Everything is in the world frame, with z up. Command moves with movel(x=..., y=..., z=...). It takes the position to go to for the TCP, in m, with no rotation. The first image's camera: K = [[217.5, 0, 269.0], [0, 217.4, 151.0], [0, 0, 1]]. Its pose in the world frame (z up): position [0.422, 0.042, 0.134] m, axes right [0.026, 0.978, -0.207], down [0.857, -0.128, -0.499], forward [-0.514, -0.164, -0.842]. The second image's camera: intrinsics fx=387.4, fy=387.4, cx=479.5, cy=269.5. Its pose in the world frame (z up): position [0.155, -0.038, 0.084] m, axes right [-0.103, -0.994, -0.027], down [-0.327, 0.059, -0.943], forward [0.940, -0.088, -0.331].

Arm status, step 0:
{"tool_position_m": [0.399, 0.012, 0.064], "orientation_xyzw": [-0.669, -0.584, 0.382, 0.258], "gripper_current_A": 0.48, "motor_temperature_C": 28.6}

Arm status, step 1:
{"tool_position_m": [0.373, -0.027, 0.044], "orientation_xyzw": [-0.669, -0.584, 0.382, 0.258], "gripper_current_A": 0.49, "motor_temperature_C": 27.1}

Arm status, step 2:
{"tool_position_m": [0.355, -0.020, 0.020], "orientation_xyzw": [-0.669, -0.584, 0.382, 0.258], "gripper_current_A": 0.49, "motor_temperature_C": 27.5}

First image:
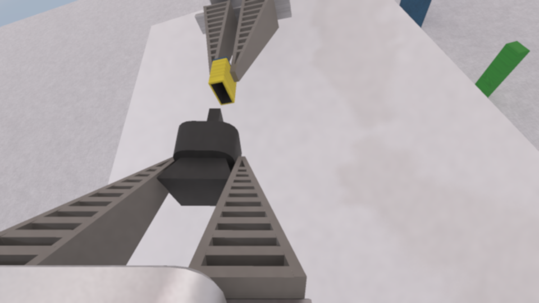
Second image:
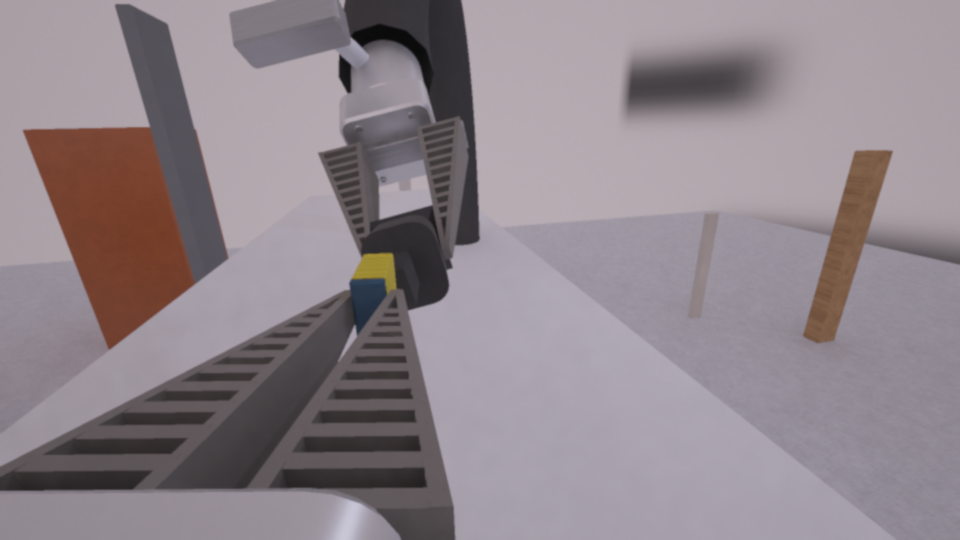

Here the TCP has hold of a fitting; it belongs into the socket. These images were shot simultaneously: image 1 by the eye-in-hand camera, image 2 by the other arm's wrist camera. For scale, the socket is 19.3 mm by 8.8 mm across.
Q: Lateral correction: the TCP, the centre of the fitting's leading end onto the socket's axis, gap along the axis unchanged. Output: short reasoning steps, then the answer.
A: Now at [0.355, -0.020, 0.020]
Move by [0.000, 0.006, 0.010]
x: 0.355 + 0.000 = 0.355
y: -0.020 + 0.006 = -0.014
z: 0.020 + 0.010 = 0.030
So: movel(x=0.355, y=-0.014, z=0.030)

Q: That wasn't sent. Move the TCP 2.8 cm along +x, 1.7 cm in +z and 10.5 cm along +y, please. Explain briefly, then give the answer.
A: Now at [0.355, -0.020, 0.020]
Move by [0.028, 0.105, 0.017]
x: 0.355 + 0.028 = 0.383
y: -0.020 + 0.105 = 0.085
z: 0.020 + 0.017 = 0.037
So: movel(x=0.383, y=0.085, z=0.037)

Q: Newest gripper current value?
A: 0.49 A
